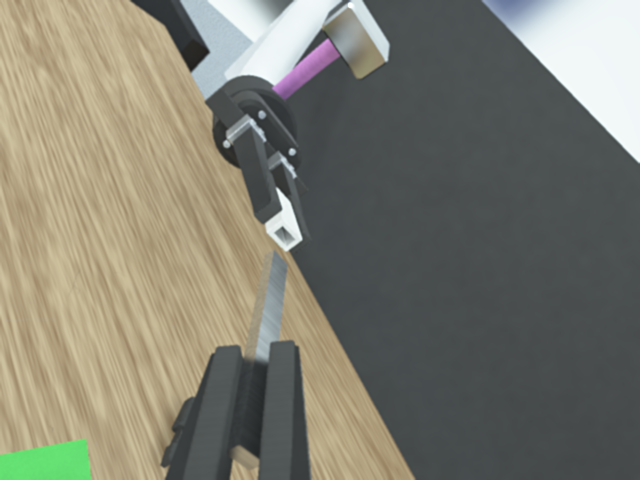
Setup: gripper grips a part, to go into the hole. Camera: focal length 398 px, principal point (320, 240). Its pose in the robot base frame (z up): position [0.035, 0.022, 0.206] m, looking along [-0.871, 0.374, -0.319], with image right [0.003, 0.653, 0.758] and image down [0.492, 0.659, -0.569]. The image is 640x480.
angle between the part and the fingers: 3°
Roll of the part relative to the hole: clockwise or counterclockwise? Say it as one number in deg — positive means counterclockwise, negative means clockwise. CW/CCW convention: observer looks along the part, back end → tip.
-1
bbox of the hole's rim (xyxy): [273, 225, 295, 246]
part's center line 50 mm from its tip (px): (261, 350)
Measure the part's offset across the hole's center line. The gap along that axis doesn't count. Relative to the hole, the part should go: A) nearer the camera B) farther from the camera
A
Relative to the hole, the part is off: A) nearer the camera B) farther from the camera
B
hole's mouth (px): (284, 236)
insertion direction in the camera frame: [-0.19, -0.48, 0.85]
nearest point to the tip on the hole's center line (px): (289, 254)
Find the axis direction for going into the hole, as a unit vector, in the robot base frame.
[-0.98, -0.13, -0.14]
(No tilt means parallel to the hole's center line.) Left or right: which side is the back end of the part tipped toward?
Left
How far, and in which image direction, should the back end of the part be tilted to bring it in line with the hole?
11° to the right
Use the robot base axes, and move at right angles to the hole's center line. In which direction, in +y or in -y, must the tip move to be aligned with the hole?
+y
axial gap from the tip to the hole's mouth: 1.6 cm
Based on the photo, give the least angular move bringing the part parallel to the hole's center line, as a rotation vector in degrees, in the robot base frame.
[0, -9, 6]
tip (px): (276, 259)
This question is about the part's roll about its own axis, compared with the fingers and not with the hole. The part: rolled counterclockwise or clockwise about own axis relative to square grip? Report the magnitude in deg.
counterclockwise, 31°
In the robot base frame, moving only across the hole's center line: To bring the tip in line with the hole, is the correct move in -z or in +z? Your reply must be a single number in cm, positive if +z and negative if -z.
0.5
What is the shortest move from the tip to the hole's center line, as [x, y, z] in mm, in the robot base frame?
[-1.1, 2.1, 5.3]
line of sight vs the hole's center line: 29°
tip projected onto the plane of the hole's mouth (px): (272, 241)
